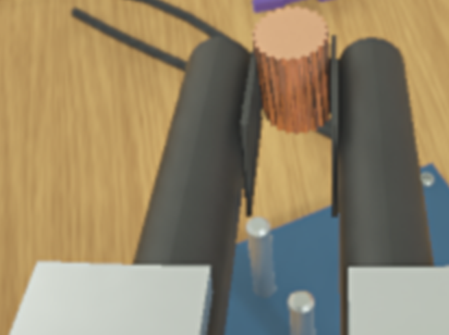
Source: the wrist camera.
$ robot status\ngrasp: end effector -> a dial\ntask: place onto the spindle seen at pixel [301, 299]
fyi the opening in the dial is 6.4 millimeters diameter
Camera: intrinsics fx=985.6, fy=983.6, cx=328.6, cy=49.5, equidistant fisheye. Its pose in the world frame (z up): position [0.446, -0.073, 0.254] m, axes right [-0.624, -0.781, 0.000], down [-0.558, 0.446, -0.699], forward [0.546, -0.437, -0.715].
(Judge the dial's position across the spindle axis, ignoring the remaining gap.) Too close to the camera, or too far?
Too far.
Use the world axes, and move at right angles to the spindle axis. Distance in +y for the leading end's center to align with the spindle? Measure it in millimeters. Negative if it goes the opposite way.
6.7
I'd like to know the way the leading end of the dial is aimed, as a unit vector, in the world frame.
[-0.04, -0.04, -1.00]
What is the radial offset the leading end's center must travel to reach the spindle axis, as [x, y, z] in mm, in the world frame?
[-7.3, 6.7, 0.0]
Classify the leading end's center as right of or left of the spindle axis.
right
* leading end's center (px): [298, 107]
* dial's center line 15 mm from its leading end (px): [292, 55]
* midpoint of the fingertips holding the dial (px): [296, 78]
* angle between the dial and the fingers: 71°
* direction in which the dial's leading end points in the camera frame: [0.05, 0.70, 0.71]
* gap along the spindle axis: 60.6 mm
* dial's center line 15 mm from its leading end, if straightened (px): [297, 56]
